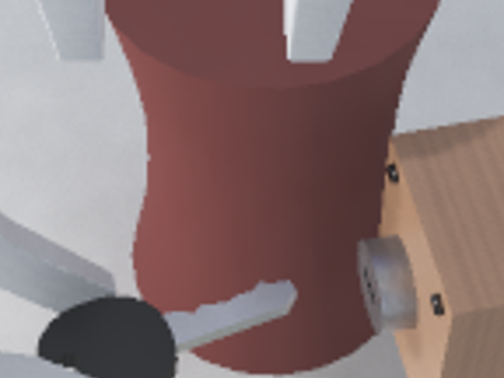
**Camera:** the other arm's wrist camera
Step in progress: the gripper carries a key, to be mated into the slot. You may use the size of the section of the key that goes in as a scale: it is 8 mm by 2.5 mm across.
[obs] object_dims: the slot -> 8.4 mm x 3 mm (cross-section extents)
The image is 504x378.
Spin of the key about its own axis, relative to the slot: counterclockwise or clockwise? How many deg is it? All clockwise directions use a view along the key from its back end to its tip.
Hard to tell from this view: probably between 3° clockwise and 35° counterclockwise. I'd look again from closer, or from another side.

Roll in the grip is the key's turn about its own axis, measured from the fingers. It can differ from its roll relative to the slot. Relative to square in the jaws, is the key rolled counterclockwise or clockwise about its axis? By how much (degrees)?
Can't tell exactly from this view: somewhere between 7° clockwise and 32° counterclockwise. I'd look again from closer, or from another side.

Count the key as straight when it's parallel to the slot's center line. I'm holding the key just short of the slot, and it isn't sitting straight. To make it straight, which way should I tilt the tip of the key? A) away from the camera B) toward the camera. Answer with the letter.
B

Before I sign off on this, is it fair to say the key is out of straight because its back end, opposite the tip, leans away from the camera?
No

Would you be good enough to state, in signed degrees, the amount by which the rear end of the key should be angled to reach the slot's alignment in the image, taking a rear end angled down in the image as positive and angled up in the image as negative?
-9°

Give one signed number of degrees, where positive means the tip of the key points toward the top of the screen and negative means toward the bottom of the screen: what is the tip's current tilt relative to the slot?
9

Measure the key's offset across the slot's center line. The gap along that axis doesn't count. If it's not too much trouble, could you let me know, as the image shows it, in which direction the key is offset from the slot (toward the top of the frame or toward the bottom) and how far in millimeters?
Toward the top of the frame, 2.3 mm

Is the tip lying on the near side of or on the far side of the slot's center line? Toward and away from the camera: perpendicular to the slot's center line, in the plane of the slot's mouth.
Near side

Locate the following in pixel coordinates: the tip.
[292, 289]

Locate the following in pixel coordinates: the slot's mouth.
[369, 287]

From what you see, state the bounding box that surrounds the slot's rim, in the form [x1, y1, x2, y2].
[364, 265, 375, 308]

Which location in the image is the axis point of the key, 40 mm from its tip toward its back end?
[92, 360]

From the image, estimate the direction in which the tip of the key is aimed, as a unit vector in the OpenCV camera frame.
[0.92, -0.27, 0.29]

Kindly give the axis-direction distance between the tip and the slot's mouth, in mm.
17.8 mm

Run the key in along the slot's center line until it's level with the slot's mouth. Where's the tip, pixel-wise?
[383, 272]

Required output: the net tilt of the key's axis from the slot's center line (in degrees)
13°
